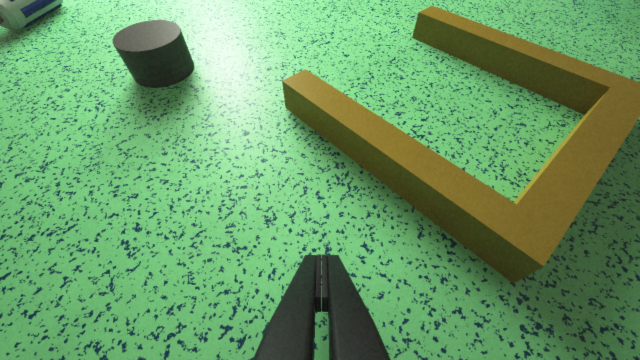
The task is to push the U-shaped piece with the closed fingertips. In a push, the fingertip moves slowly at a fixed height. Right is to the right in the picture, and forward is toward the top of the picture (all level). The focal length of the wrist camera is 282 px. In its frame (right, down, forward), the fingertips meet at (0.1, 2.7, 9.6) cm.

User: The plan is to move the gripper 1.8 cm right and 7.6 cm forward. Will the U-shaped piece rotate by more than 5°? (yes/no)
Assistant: yes

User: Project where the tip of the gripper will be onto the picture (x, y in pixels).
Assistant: (356, 112)

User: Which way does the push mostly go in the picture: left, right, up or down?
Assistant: up

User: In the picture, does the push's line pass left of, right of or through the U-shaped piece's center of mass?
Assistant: Left of it

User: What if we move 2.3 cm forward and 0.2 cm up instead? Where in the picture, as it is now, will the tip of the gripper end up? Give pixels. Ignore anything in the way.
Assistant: (321, 199)

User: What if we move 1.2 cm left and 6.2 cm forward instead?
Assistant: (294, 132)

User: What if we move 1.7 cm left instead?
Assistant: (272, 259)
